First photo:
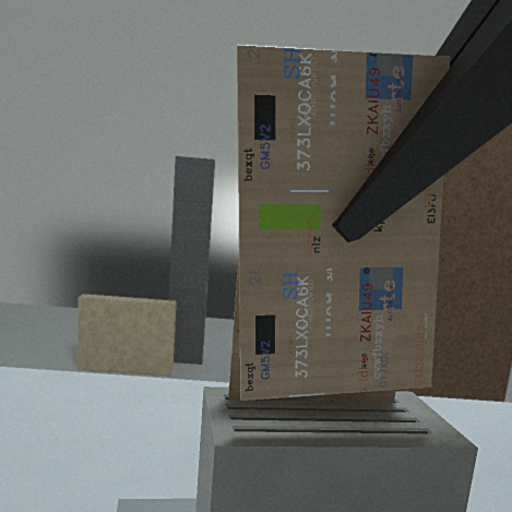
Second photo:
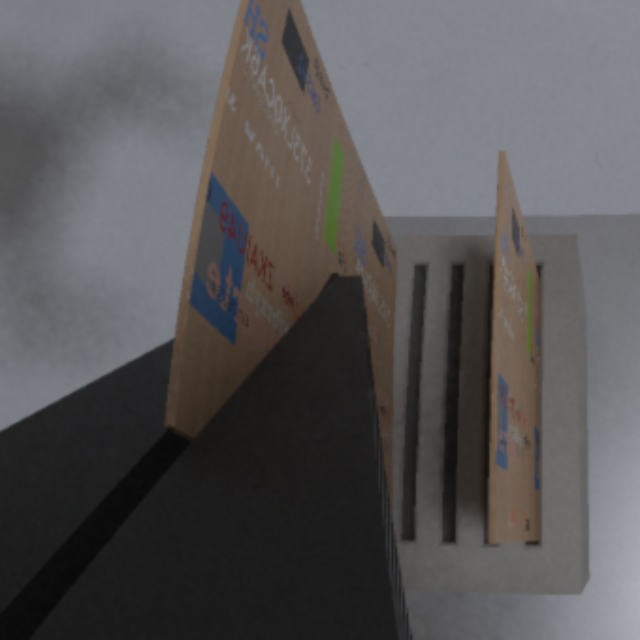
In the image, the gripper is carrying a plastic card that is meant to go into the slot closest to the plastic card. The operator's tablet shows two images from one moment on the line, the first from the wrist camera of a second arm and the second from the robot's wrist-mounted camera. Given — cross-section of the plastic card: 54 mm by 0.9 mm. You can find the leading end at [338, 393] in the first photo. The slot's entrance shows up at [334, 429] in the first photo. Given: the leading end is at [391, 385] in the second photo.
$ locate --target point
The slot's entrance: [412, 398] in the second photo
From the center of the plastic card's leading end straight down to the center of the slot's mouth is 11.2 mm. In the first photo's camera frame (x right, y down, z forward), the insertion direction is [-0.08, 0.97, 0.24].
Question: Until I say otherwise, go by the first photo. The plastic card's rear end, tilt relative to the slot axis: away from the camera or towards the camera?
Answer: away

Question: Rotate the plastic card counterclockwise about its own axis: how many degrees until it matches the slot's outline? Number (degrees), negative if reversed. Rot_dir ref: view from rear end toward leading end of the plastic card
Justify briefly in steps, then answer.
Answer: Across its leading end, its midline runs from [245, 400] to [426, 387]
Matched to the slot, that would run from [244, 398] to [428, 388]
So it's rolled about 3° counterclockwise
Answer: -3

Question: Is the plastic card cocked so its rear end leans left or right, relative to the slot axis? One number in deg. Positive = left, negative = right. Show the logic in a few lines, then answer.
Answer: Leading end at [338, 393]
50 mm back along its center line: [343, 203]
If it were straight, that would be at [362, 204]
The difference has a component of 18.6 px left
At about 4.03 px/mm, that's 18.6 / 4.03 = 4.6 mm
Its rear end leans asin(4.6 / 50) = 5° that way, so its leading end points right
Answer: 5

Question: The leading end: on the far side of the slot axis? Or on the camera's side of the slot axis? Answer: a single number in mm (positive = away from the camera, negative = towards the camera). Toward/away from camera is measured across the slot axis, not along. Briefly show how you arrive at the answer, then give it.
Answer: The first photo: leading end at [338, 393], slot at [334, 429]
The second photo: leading end at [391, 385], slot at [412, 398]
Let g be the gap along the axis, d the offset away from the first photo's camera, and s the offset to the right in the first photo
s ≈ 0.1 mm
In the first photo it looks 9.8 mm out along the axis: 0.92 g + 0.39 d = 9.8
In the second photo it looks 4.4 mm out along the axis: 0.29 g - 0.93 d - 0.24 s = 4.4
Solving: g = 11.2 mm, d = -1.3 mm
Answer: -1.3
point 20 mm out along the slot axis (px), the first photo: [342, 360]
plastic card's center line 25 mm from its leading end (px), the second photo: [360, 343]
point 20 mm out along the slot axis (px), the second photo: [385, 378]
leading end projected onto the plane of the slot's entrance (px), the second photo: [405, 396]
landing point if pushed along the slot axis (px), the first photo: [334, 431]
